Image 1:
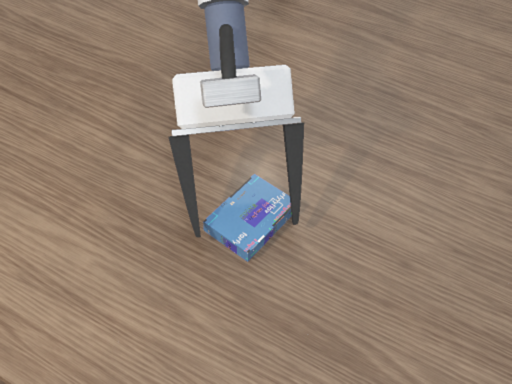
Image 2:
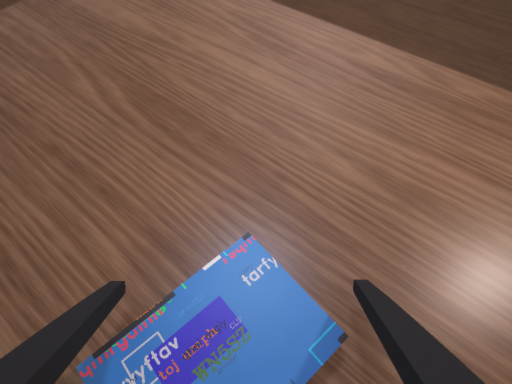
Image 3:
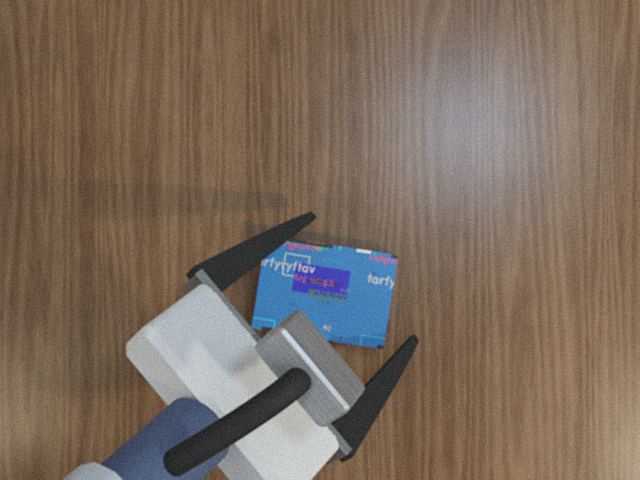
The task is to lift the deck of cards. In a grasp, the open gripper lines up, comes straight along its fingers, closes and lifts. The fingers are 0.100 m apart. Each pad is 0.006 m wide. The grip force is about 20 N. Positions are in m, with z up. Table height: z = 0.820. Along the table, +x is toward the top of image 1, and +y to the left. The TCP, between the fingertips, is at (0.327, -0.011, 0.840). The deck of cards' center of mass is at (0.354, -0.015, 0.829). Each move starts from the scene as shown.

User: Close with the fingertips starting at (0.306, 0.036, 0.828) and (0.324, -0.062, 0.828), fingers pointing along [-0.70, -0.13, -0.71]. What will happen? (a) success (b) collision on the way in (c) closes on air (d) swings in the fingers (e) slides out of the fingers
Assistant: e

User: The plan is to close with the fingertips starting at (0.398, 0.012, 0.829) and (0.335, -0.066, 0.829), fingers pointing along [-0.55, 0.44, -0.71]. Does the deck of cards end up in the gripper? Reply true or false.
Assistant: true

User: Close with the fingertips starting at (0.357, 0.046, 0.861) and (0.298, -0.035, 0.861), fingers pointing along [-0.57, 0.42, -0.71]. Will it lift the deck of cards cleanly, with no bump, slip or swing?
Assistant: No

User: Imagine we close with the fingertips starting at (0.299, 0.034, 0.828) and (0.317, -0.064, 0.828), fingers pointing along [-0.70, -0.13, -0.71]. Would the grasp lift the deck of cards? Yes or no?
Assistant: No

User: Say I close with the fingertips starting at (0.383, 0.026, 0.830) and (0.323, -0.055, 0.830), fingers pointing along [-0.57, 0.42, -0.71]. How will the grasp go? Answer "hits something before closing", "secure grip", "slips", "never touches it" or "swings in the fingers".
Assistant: secure grip

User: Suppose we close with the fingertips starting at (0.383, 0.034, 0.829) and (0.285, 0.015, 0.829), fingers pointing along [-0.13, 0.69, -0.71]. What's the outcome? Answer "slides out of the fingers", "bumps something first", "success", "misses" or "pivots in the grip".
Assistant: slides out of the fingers

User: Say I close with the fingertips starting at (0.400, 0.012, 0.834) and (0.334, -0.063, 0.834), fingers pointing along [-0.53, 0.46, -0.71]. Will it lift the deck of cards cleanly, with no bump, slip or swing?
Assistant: Yes

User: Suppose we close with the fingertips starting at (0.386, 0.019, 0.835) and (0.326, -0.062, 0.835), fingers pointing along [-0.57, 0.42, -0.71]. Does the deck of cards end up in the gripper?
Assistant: Yes.

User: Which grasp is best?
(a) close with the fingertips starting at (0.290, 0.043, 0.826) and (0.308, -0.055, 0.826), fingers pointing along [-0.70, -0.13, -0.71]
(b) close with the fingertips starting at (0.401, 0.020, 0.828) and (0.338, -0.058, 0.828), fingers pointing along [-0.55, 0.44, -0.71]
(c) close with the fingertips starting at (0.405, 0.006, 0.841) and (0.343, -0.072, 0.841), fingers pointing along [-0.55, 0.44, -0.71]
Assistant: (b)
